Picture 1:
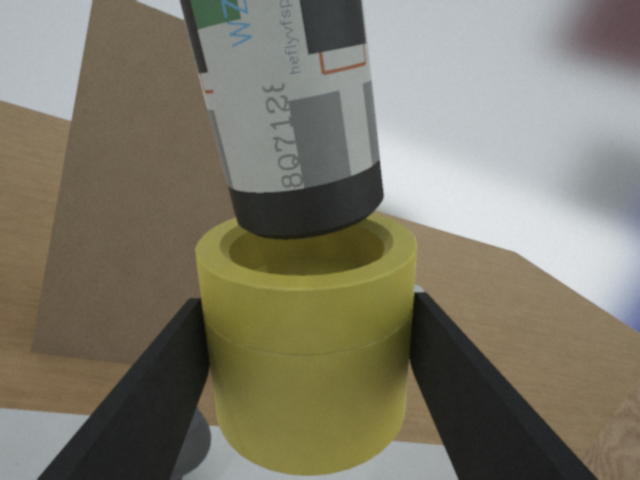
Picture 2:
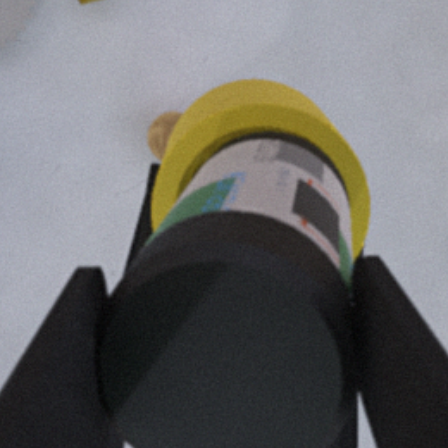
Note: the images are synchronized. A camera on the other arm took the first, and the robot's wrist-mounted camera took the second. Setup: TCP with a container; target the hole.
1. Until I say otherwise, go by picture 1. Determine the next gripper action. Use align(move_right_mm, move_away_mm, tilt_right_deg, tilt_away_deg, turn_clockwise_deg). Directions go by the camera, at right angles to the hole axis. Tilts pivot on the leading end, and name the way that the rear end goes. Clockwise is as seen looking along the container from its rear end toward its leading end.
align(-1.2, -3.3, 9, 2, 0)
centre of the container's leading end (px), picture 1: (311, 211)
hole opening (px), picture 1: (306, 237)
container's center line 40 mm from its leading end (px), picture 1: (278, 33)
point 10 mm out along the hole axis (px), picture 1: (305, 197)
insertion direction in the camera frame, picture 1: [0.02, 0.93, 0.37]
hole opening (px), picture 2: (261, 212)
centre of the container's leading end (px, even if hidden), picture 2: (270, 206)
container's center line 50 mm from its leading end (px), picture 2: (244, 293)
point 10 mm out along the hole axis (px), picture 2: (264, 224)
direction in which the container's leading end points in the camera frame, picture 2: [0.10, -0.20, 0.97]
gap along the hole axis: 0.55 cm
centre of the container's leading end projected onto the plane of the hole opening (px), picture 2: (269, 199)
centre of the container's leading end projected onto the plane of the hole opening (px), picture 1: (311, 232)

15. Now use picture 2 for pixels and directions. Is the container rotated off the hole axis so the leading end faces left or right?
right

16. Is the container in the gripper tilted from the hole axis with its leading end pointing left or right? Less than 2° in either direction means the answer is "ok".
right

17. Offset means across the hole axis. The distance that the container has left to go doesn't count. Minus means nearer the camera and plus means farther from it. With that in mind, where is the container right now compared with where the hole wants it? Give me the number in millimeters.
-2.7 mm
